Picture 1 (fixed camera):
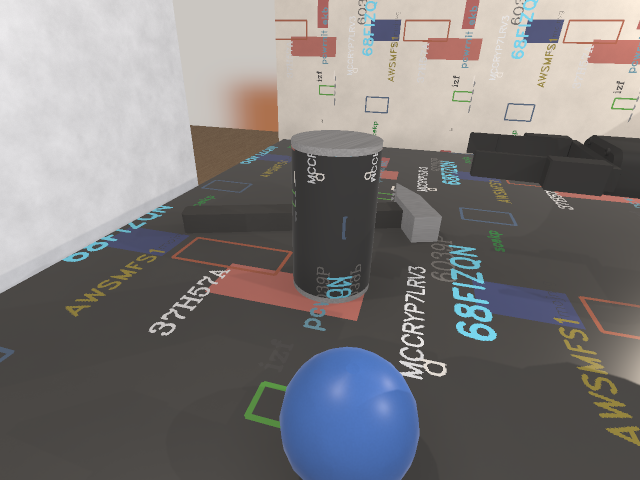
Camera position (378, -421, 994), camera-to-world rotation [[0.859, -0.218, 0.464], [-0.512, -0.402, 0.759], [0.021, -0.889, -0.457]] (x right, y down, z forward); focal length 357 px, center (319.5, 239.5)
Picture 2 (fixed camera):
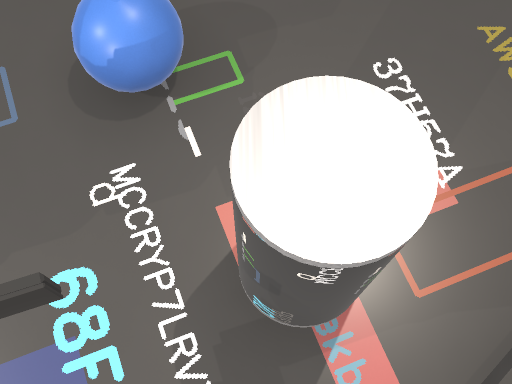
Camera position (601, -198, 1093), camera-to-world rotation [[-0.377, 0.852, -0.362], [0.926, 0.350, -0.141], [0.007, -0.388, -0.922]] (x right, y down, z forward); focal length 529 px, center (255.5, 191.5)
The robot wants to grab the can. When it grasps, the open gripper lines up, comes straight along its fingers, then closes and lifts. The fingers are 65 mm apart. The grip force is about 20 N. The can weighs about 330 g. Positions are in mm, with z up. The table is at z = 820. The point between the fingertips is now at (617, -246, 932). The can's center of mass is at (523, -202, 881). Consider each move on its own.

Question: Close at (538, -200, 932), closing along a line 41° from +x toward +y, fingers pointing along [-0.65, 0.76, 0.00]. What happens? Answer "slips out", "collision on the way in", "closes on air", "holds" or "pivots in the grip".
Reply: collision on the way in

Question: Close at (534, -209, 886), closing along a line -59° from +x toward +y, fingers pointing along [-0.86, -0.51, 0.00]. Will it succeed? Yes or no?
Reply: No
